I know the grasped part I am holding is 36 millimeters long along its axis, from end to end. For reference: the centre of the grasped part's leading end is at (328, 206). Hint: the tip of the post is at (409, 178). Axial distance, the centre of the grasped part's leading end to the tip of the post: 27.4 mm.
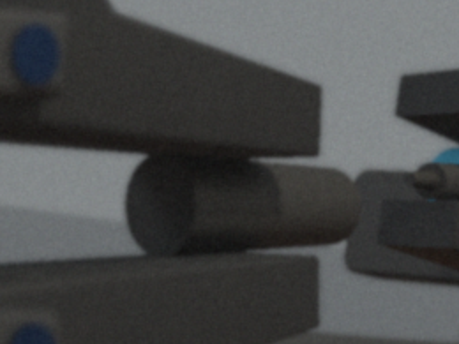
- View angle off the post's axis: 27°
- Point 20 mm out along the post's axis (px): (352, 174)
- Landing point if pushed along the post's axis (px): (410, 207)

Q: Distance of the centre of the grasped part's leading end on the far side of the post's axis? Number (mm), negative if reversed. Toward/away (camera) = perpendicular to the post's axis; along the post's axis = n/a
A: 0
